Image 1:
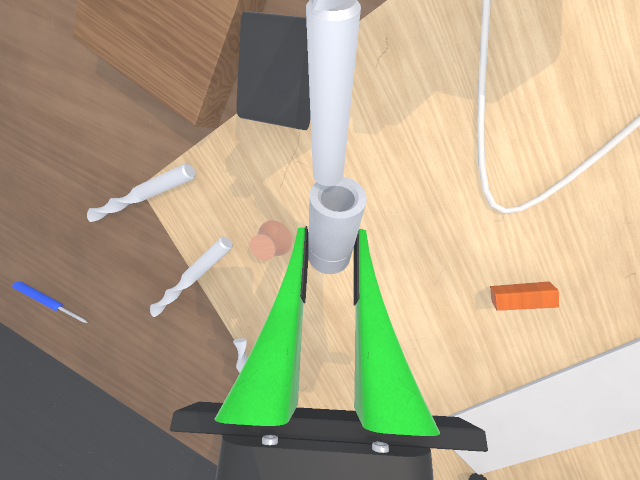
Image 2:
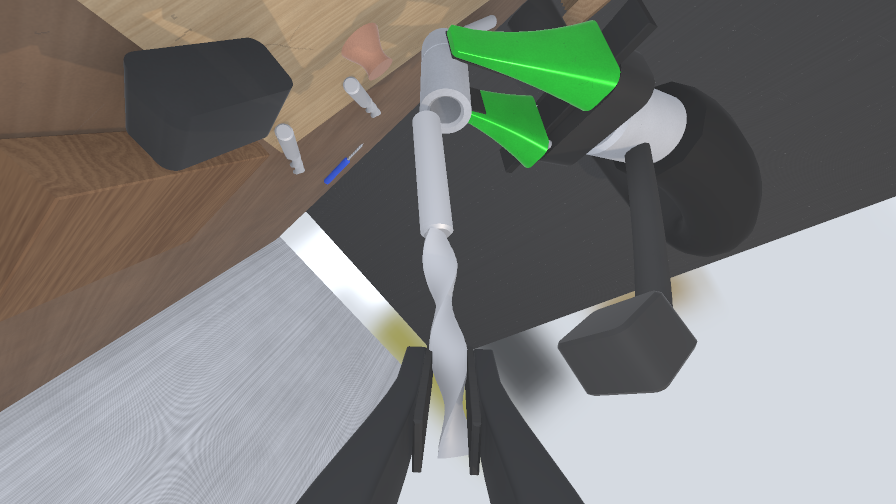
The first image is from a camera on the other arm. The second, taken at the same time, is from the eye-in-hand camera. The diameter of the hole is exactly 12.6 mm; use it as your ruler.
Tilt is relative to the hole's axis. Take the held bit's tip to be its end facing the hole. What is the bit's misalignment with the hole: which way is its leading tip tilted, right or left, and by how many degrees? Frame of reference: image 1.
Right, 2.4 degrees

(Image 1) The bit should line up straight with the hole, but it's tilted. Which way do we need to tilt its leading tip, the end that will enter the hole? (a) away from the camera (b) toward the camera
b

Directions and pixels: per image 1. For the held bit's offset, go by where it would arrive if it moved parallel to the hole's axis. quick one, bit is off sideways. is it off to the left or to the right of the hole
to the left

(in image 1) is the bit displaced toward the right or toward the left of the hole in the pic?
toward the left

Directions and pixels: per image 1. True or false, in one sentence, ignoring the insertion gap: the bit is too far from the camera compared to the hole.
True, it is too far from the camera.

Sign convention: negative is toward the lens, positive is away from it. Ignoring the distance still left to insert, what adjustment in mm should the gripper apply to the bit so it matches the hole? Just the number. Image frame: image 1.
-6
